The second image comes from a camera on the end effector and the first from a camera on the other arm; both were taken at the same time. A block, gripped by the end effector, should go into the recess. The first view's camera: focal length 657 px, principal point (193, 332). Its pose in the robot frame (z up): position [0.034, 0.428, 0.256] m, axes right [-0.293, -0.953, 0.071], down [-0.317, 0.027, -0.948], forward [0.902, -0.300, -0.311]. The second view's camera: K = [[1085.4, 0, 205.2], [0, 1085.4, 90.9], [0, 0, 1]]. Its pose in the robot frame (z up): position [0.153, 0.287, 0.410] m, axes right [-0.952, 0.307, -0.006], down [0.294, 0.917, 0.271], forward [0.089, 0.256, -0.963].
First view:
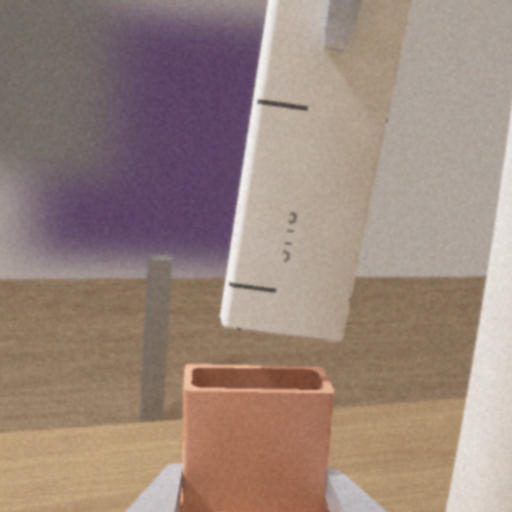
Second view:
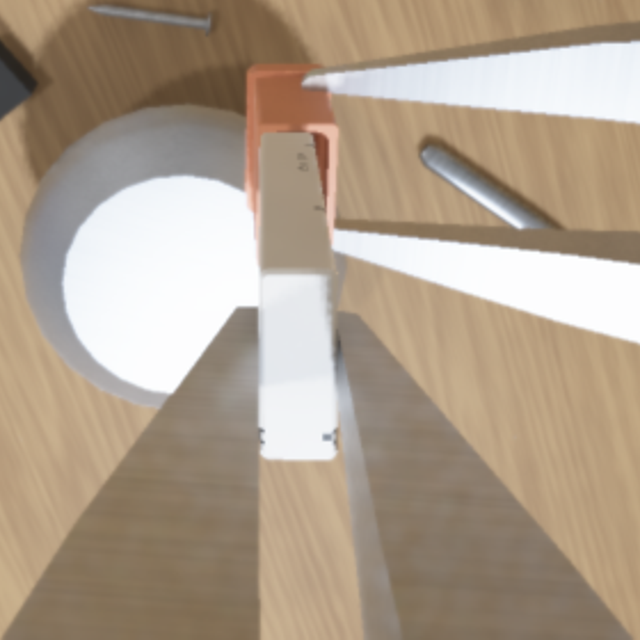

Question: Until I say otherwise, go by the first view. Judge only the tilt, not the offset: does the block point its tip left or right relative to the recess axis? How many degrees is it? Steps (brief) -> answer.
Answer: Tip at (279, 329)
50 mm back along its center line: (321, 98)
If it were straight, that would be at (293, 95)
The difference has a component of 28.8 px right
At about 4.94 px/mm, that's 28.8 / 4.94 = 5.8 mm
Its rear end leans asin(5.8 / 50) = 7° that way, so its tip points left
=> 7° left
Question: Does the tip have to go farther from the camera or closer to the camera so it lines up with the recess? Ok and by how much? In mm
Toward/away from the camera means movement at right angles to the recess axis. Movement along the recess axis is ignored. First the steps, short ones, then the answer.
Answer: The first view: tip at (279, 329), recess at (256, 378)
The second view: tip at (286, 198), recess at (295, 198)
Let g be the gap along the axis, d the offset away from the first view's camera, and s the offset to the right in the first view
s ≈ 4.7 mm
In the first view it looks 11.1 mm out along the axis: 0.93 g + 0.36 d - 0.01 s = 11.1
In the second view it looks -1.7 mm across the axis (right is positive): -0.96 d + 0.27 s = -1.7
Solving: g = 10.8 mm, d = 3.1 mm
=> 3.1 mm closer
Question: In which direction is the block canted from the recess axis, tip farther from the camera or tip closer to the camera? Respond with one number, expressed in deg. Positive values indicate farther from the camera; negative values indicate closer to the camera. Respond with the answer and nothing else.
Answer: -3
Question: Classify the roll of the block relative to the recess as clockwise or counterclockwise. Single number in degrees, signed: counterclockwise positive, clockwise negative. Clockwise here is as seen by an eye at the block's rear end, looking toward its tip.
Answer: 1
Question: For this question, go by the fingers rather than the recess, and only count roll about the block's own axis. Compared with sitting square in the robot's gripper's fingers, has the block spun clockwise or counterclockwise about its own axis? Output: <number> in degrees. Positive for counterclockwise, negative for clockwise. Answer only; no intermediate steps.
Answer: 4
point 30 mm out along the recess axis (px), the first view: (262, 247)
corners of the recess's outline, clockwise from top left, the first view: (191, 366), (316, 369), (326, 390), (190, 387)
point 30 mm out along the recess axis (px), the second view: (306, 268)
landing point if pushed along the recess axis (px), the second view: (283, 176)
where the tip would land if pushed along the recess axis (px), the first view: (277, 374)
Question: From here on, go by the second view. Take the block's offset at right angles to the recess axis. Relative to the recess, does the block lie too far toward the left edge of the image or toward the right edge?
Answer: It lies too far toward the left edge.
